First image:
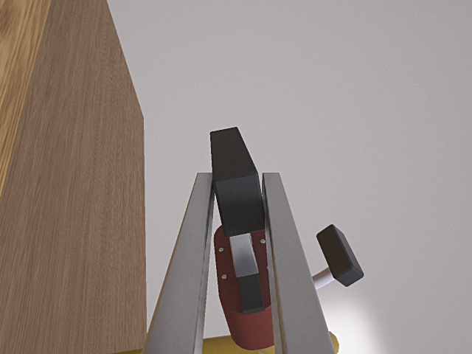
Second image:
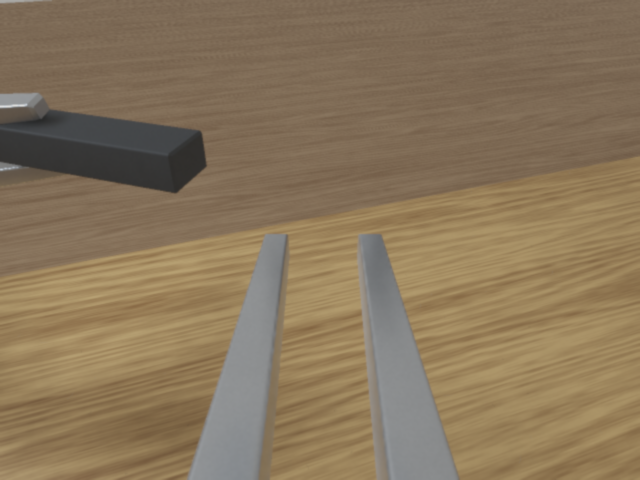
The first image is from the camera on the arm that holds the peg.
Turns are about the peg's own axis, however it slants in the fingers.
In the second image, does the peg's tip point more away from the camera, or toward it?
toward
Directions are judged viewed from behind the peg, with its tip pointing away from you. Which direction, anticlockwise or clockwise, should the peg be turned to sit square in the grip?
clockwise
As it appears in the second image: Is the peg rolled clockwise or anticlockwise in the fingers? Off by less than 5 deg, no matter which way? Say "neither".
clockwise
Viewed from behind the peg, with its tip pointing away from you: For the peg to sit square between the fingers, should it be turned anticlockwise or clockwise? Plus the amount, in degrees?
10 deg clockwise
